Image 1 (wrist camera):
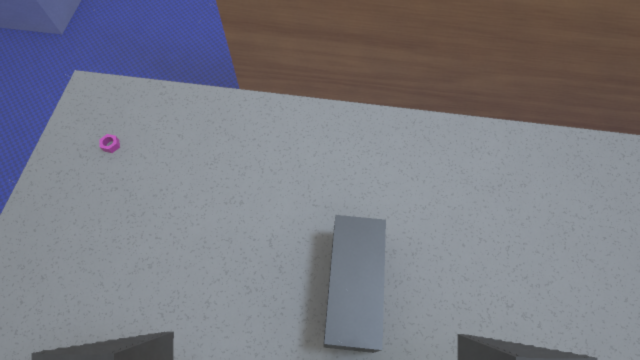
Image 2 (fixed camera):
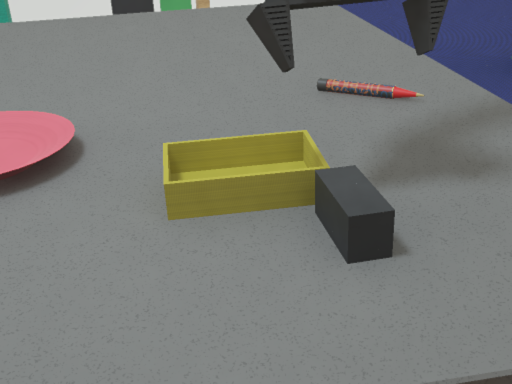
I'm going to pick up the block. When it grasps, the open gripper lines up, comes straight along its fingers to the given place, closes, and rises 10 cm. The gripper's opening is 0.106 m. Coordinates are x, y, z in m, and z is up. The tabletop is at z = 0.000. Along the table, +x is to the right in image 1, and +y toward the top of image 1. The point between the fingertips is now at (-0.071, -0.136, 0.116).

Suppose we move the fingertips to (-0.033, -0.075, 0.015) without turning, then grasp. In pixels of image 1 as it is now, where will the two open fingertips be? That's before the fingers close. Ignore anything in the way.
(293, 262) and (452, 263)

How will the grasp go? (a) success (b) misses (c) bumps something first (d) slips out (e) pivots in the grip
a

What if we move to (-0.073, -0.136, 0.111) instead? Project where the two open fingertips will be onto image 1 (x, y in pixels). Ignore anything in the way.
(173, 356) and (449, 358)

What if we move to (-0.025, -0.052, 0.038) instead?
(305, 217) and (470, 219)

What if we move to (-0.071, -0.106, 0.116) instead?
(185, 275) and (446, 277)
